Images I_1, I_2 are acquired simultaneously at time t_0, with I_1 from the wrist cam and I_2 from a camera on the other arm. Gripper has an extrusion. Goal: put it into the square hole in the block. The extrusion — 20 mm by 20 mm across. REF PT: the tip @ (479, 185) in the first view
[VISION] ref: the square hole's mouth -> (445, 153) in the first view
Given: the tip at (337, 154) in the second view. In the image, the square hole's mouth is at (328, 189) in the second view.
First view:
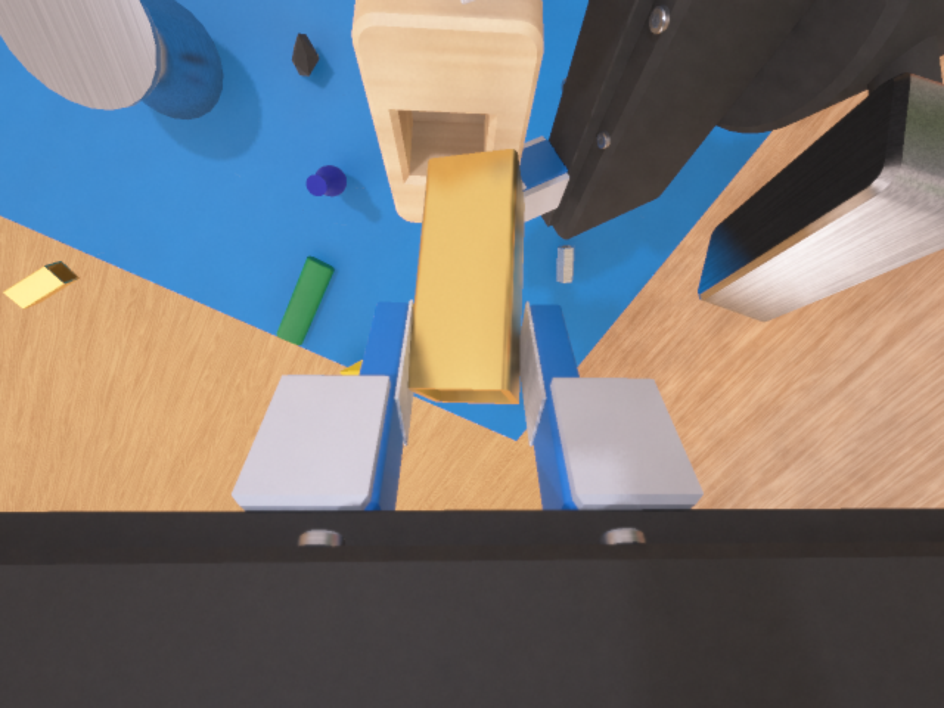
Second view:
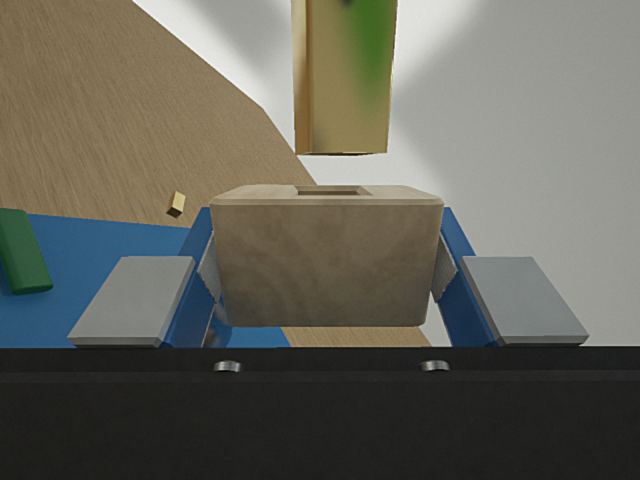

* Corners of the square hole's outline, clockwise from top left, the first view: (397, 116), (489, 120), (483, 183), (409, 180)
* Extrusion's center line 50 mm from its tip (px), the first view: (467, 392)
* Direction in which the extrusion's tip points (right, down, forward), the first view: [0.06, -0.97, 0.23]
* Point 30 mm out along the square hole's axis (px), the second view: (329, 78)
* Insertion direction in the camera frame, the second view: [0.00, 0.94, 0.33]
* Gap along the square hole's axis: 10.4 mm
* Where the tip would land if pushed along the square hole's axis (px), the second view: (336, 193)
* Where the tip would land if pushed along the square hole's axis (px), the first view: (480, 148)
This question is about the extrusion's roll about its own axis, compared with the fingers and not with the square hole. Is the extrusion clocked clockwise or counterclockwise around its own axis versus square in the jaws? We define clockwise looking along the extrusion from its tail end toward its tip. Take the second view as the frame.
Counterclockwise
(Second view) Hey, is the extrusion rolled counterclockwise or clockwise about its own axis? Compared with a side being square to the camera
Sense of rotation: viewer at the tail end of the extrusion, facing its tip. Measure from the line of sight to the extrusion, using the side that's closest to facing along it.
Counterclockwise
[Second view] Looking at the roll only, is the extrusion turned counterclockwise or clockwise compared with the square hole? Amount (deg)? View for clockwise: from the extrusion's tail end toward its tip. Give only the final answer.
Counterclockwise, 14.7°
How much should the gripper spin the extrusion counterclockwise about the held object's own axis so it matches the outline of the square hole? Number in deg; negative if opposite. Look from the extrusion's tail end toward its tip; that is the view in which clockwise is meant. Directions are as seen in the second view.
-14.7
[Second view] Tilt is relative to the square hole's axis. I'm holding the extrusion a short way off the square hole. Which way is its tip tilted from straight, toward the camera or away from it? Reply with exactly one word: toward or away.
toward
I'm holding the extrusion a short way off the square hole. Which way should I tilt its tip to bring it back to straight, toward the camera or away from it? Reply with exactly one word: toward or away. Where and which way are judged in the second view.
away
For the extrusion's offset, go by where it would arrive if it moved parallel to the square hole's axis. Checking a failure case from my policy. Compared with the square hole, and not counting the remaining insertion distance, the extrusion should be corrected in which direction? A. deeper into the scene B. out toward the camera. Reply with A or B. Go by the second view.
A
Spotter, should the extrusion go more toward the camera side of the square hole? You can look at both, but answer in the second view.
No
